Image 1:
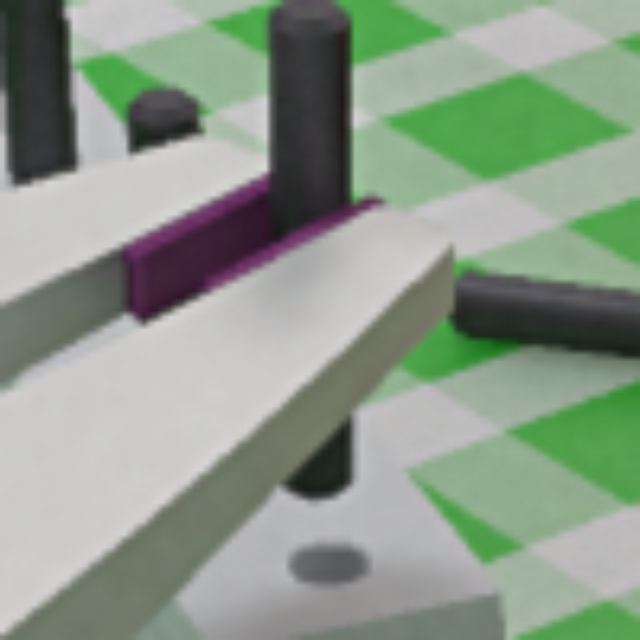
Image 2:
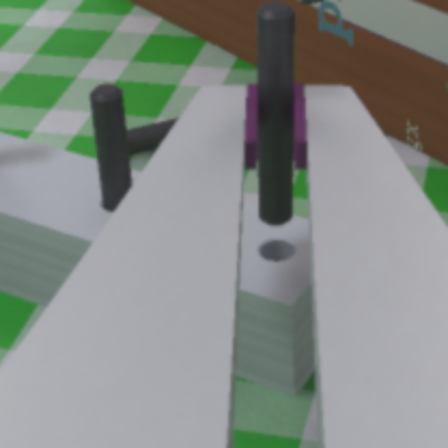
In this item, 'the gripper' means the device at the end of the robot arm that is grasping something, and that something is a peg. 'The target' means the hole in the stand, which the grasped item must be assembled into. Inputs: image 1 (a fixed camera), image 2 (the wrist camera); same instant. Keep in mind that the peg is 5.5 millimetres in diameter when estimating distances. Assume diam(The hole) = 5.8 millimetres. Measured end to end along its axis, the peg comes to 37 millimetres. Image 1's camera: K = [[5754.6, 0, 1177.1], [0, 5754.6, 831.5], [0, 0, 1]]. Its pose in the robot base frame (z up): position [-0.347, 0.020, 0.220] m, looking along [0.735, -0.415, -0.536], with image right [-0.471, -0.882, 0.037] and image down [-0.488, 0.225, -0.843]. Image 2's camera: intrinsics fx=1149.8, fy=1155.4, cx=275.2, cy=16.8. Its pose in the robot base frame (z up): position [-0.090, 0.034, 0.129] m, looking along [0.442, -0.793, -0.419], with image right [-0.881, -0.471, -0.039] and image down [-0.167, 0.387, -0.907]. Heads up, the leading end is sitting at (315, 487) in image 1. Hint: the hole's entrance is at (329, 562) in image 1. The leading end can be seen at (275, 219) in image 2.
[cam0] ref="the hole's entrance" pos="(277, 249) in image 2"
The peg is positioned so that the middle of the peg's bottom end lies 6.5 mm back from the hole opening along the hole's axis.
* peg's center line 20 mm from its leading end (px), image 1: (311, 230)
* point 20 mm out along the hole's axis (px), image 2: (272, 141)
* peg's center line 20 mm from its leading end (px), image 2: (275, 107)
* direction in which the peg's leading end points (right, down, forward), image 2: [0.00, 0.91, 0.42]
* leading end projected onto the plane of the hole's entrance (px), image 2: (277, 253)
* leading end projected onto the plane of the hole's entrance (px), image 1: (319, 568)
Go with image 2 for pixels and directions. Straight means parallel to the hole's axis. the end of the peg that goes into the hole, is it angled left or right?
left
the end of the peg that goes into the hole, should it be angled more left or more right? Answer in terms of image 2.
right
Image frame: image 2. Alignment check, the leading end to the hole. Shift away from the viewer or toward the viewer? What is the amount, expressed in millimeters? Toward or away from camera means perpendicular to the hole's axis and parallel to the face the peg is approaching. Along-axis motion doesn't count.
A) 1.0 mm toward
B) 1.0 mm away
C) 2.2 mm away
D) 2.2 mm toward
B
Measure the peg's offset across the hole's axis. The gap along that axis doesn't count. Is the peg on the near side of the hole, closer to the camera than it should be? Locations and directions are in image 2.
Yes
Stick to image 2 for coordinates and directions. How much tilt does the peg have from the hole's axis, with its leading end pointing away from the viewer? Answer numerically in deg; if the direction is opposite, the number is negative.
0
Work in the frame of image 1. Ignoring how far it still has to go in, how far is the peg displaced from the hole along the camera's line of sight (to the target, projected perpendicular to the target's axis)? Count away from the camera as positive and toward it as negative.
-0.8 mm
